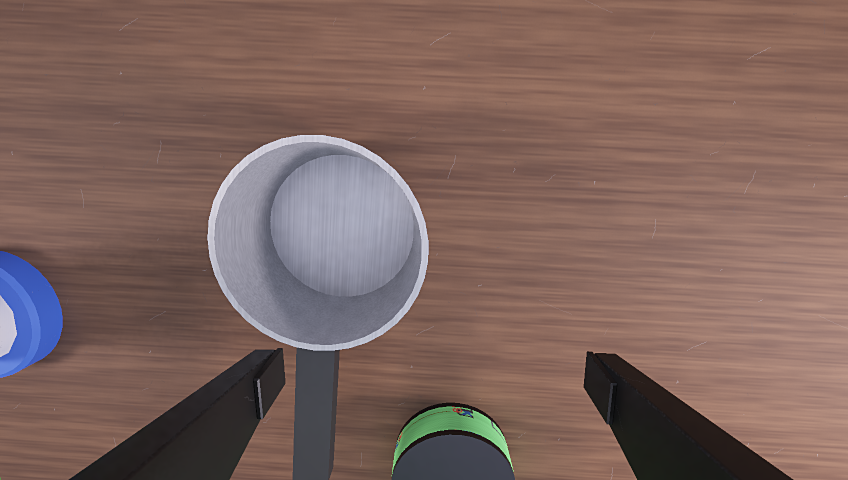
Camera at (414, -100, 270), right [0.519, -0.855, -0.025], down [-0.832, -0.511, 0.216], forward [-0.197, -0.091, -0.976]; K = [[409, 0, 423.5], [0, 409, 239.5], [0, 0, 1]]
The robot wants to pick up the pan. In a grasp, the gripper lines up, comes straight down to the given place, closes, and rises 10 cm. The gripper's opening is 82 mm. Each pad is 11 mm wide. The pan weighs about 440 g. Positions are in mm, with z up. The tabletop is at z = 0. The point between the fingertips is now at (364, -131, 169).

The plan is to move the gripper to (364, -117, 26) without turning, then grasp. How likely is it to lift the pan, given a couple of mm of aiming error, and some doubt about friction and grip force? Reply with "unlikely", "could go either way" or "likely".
likely

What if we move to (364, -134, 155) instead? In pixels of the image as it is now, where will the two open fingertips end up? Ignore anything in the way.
(310, 348) and (577, 351)

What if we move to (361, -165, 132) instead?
(397, 366) and (620, 369)

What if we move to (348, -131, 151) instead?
(280, 377) and (534, 380)

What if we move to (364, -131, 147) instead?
(307, 332) and (560, 334)

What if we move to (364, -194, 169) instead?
(479, 471) and (767, 476)

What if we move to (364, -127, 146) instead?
(299, 323) and (549, 326)

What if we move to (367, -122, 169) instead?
(261, 344) and (564, 347)

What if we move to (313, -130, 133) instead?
(255, 419) and (468, 423)
